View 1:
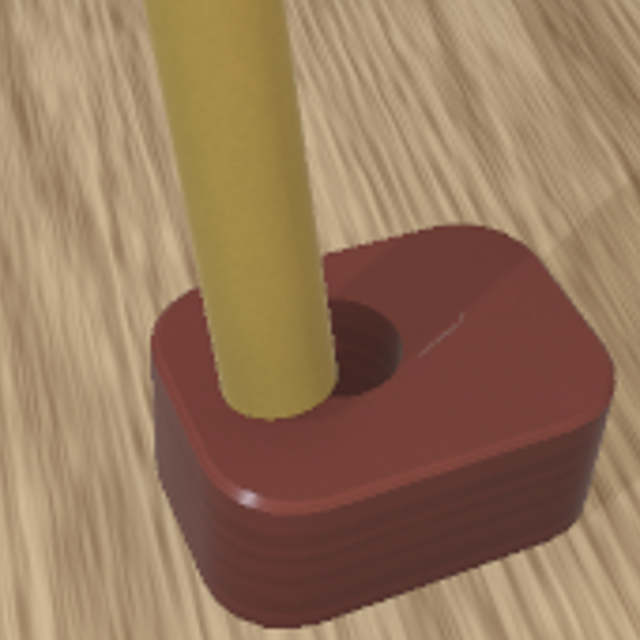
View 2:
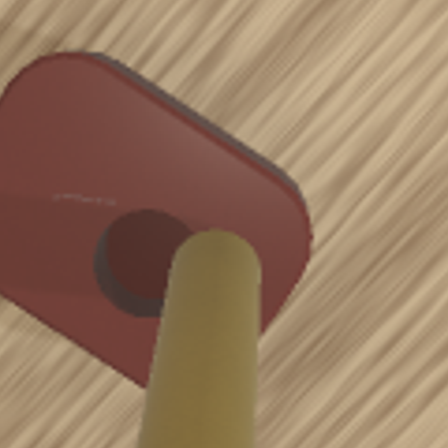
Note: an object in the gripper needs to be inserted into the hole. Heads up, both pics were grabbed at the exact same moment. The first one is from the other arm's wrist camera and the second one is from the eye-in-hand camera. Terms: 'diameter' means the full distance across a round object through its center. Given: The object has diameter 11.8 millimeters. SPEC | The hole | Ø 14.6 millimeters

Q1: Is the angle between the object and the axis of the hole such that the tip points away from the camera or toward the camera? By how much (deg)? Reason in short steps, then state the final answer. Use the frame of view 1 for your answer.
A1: If it were straight, the object would be seen about 43° from end-on
It's seen about 49° from end-on
Its rear end leans 49 - 43 = 6° away from the camera, so its tip points toward the camera
Answer: Toward, 6°
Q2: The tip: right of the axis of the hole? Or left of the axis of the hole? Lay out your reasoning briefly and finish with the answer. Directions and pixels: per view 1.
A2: Tip at (279, 379), hole at (334, 346)
Gap along the axis ≈ 2.5 mm
Pushed straight in, it lands at (278, 395)
Its miss has a component of 53.2 px left
Scale that way ≈ 9.61 px/mm
Offset = 53.2 / 9.61 = 5.5 mm
Answer: Left
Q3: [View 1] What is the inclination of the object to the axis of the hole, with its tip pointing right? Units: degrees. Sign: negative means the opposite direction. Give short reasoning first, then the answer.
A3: Tip at (279, 379)
30 mm back along its center line: (236, 128)
If it were straight, that would be at (287, 147)
The difference has a component of 53.6 px left
At about 11.36 px/mm, that's 53.6 / 11.36 = 4.7 mm
Its rear end leans asin(4.7 / 30) = 9° that way, so its tip points right
Answer: 9
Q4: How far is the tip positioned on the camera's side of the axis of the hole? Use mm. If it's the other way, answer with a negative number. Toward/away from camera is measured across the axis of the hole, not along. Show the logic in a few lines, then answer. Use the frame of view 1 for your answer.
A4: Tip at (279, 379), hole at (334, 346)
Gap along the axis ≈ 2.5 mm
Pushed straight in, it lands at (278, 395)
Its miss has a component of 51.2 px toward the camera
Scale that way ≈ 7.0 px/mm
Offset = 51.2 / 7.0 = 7.3 mm
Answer: 7.3
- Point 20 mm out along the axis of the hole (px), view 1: (344, 204)
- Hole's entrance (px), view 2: (147, 264)
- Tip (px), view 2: (215, 272)
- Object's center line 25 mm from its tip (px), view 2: (208, 341)
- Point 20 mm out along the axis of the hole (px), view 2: (135, 286)
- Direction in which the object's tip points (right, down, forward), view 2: [0.06, -0.36, 0.93]
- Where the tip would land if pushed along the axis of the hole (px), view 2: (216, 270)
